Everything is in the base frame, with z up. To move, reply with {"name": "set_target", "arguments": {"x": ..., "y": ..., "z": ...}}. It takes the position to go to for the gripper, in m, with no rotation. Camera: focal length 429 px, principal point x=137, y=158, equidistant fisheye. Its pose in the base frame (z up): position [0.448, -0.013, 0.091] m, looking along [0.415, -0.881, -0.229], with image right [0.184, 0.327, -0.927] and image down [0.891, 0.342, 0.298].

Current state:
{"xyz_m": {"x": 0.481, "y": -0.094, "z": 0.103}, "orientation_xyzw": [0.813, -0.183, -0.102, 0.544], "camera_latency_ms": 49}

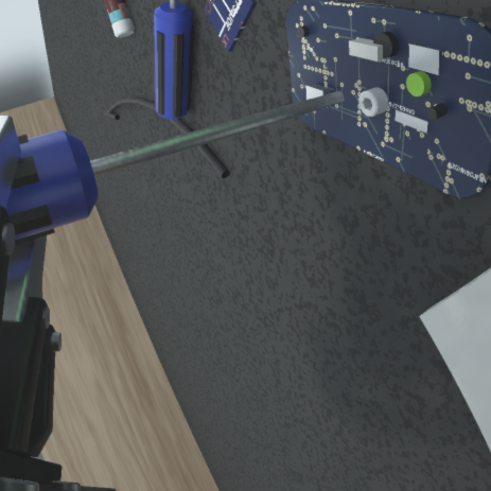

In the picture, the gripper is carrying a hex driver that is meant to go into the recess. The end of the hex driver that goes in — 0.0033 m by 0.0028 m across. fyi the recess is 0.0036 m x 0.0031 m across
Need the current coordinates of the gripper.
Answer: {"x": 0.481, "y": -0.094, "z": 0.103}
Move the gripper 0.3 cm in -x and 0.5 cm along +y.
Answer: {"name": "set_target", "arguments": {"x": 0.478, "y": -0.089, "z": 0.103}}
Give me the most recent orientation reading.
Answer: [0.813, -0.183, -0.102, 0.544]
